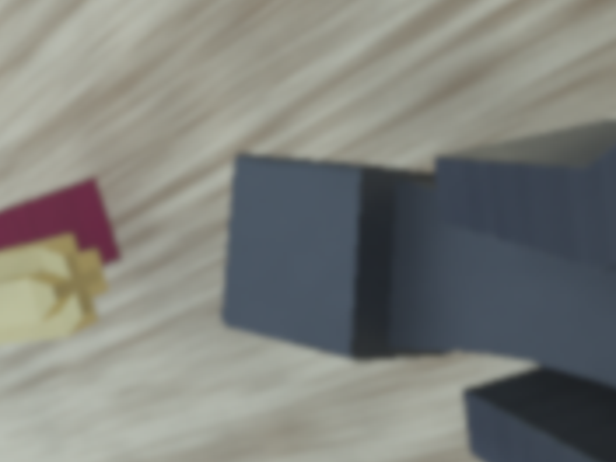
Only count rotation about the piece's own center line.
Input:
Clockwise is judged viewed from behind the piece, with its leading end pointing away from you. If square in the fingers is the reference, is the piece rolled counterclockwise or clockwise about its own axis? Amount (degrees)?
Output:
clockwise, 17 deg
